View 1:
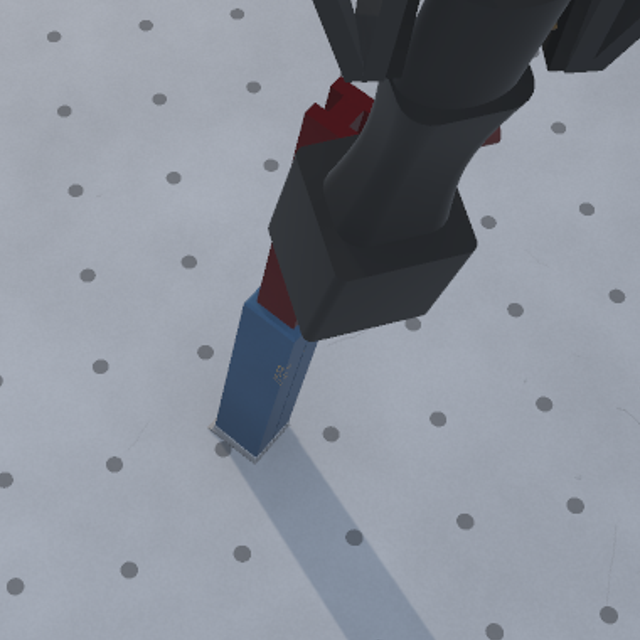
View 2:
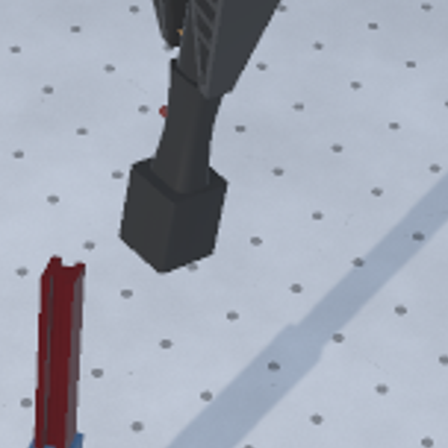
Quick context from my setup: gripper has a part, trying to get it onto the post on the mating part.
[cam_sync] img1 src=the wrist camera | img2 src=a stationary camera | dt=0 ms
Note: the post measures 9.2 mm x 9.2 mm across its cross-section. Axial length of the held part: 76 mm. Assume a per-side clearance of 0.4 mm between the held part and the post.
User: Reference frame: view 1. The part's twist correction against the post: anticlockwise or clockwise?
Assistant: The twist correction is anticlockwise.
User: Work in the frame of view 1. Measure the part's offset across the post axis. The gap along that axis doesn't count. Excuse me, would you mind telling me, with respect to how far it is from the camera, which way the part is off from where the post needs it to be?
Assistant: Too near the camera
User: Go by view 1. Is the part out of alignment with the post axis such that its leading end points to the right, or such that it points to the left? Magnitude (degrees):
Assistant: Left, 3°
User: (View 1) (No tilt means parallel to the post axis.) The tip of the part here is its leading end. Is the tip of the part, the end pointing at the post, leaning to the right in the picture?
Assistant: No
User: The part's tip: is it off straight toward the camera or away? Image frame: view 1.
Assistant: Away, by 5°.
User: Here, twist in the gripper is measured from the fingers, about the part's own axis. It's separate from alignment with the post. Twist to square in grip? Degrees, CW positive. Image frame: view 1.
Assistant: +12°
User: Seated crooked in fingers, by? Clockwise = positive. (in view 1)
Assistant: -12°
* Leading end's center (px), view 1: (347, 268)
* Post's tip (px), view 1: (346, 110)
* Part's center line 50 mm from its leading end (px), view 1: (440, 100)
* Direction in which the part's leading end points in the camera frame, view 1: [-0.07, 0.33, 0.94]
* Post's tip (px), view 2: (63, 270)
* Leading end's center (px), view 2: (166, 245)
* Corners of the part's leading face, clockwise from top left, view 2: (116, 236), (171, 216), (215, 254), (160, 276)
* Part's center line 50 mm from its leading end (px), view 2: (195, 93)
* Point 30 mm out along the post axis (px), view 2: (67, 183)
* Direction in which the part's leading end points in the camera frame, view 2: [-0.20, 0.81, 0.55]
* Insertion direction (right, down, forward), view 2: [-0.12, 0.78, 0.62]
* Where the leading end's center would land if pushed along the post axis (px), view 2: (165, 251)
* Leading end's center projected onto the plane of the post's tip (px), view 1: (344, 275)
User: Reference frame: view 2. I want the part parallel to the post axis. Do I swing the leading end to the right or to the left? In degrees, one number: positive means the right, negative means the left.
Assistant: 5
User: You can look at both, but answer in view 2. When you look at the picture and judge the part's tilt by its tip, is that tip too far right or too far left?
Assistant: The tip is too far left.
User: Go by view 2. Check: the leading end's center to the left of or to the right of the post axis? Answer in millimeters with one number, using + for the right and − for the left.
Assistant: 26.6
